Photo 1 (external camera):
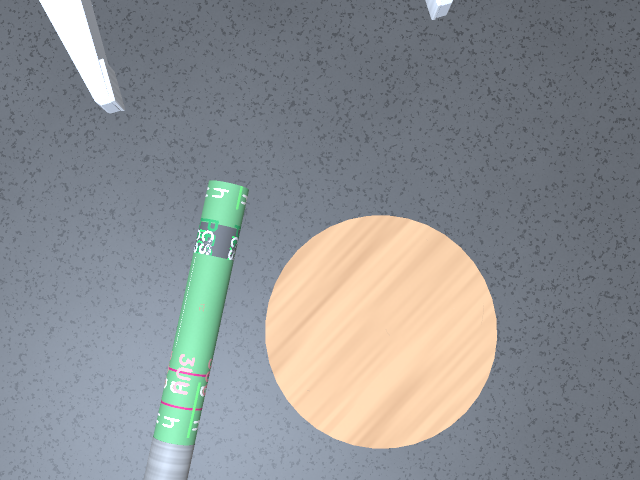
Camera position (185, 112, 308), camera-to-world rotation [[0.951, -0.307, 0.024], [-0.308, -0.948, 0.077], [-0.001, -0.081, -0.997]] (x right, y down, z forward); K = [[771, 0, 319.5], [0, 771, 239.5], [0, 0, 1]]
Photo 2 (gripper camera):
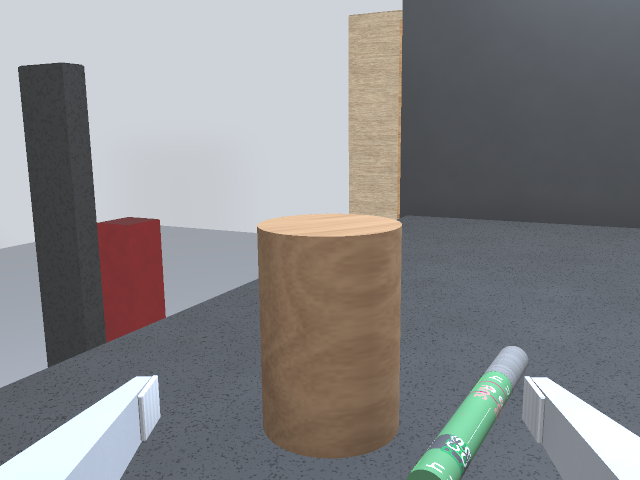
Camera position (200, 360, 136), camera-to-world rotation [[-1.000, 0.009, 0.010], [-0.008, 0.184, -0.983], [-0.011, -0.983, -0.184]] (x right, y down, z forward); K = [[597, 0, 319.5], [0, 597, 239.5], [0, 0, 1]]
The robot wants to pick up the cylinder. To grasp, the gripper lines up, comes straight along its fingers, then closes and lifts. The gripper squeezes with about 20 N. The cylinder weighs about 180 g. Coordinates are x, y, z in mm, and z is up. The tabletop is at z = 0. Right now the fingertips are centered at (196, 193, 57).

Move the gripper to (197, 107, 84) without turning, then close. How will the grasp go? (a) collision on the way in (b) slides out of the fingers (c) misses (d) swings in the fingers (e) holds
e

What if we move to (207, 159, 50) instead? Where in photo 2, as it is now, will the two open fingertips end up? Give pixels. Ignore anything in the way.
(158, 373) and (462, 374)

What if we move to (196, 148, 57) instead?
(191, 343) and (483, 343)

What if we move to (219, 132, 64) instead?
(142, 312) and (415, 312)
